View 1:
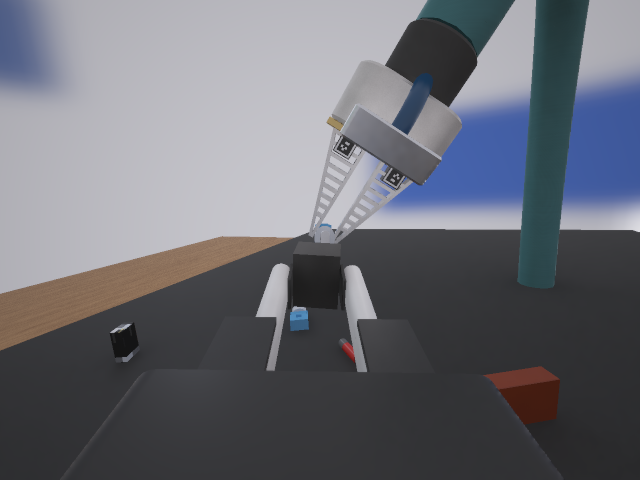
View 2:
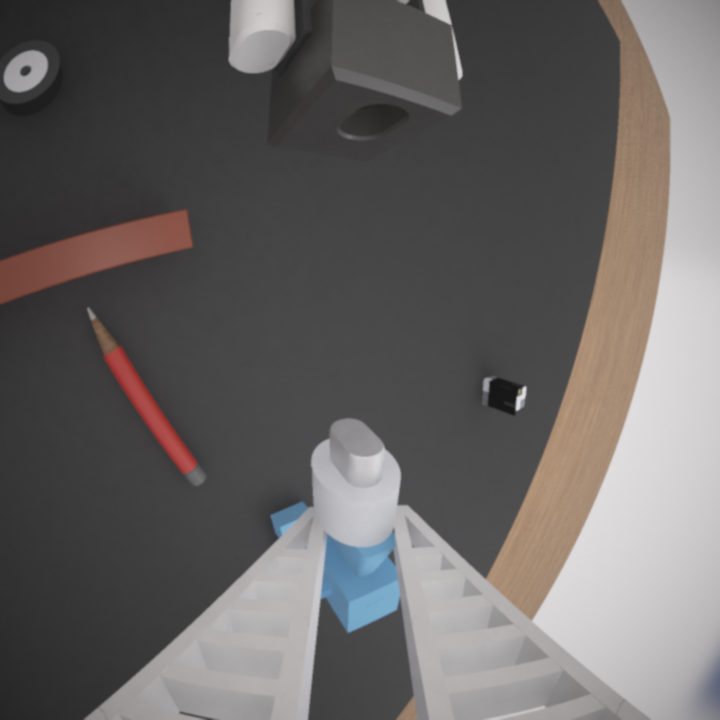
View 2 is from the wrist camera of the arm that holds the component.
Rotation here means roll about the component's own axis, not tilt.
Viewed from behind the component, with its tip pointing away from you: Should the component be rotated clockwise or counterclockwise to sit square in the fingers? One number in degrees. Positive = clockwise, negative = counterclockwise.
-28.8
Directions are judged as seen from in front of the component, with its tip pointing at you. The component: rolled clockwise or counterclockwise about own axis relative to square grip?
counterclockwise
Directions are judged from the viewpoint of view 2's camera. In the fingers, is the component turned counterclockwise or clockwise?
counterclockwise
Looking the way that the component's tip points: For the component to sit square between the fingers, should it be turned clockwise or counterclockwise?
counterclockwise
